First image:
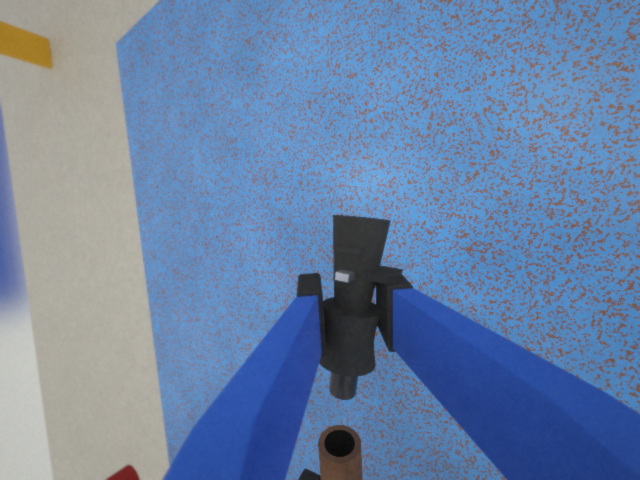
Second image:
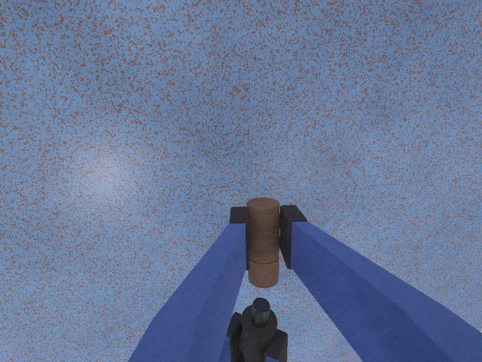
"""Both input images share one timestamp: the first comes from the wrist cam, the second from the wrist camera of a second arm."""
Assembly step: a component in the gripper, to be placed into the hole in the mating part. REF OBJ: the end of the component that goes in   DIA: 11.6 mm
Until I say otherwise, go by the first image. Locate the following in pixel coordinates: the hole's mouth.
[339, 442]
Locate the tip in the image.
[342, 391]
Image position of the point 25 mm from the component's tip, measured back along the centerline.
[348, 335]
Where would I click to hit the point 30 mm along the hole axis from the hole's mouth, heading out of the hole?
[336, 382]
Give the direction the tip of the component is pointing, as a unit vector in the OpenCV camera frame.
[-0.09, 0.99, 0.12]
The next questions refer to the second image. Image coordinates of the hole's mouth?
[263, 277]
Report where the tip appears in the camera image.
[261, 304]
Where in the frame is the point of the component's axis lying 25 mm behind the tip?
[257, 330]
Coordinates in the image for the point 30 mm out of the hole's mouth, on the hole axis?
[263, 319]
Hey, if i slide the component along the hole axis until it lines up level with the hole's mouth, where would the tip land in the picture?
[261, 273]
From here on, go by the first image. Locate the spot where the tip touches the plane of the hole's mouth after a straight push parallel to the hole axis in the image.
[344, 435]
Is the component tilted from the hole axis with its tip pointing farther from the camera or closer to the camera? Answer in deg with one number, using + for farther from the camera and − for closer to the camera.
-7
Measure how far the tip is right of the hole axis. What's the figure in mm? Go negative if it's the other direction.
2.5
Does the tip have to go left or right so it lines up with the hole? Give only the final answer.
left
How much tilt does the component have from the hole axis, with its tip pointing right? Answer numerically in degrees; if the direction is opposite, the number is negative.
-9
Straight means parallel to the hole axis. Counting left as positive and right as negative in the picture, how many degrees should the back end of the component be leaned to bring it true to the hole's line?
9°
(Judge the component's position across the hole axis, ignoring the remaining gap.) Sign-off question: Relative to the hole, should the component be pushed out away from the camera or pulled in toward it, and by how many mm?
In toward the camera, 3.4 mm
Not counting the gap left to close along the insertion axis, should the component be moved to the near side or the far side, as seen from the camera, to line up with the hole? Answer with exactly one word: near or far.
near
